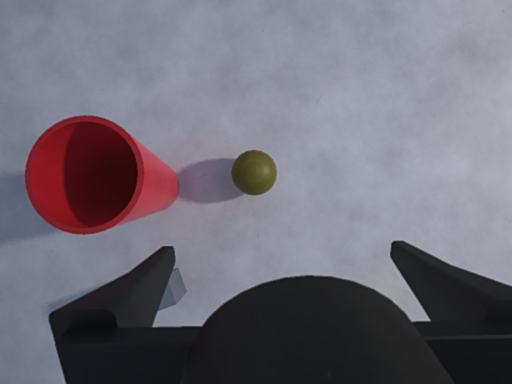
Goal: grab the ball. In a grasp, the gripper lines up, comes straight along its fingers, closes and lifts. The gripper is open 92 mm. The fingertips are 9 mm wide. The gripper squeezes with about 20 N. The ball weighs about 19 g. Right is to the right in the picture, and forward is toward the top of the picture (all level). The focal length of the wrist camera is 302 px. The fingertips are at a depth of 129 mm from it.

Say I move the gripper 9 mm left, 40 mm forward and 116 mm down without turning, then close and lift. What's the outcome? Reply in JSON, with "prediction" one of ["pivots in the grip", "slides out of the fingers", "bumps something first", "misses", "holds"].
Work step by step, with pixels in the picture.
Open fingertips: (204, 181) and (316, 179)
Their height above the table: 33 mm
Way in: clear.
The fingers overlap it by 4 mm from their tips.
They meet a corner or a slope.
That's too steep for friction to hold.
Answer: {"prediction": "slides out of the fingers"}
